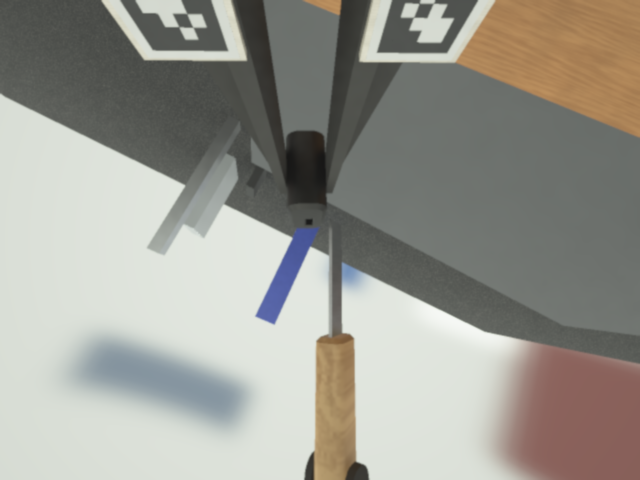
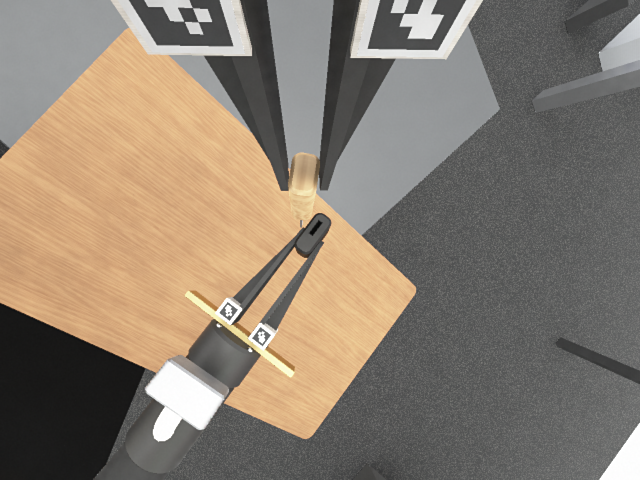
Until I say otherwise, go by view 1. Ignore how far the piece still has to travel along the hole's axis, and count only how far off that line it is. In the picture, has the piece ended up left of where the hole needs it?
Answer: No
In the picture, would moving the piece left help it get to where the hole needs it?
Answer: Yes
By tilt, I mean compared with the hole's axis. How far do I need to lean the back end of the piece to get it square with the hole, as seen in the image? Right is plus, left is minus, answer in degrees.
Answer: 2°
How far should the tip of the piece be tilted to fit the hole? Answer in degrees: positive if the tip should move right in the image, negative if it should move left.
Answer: -2°
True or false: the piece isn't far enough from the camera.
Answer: True
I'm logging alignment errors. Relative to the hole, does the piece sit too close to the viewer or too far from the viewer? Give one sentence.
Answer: It sits too close to the viewer.
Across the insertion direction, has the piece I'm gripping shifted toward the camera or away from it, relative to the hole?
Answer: It has shifted toward the camera.
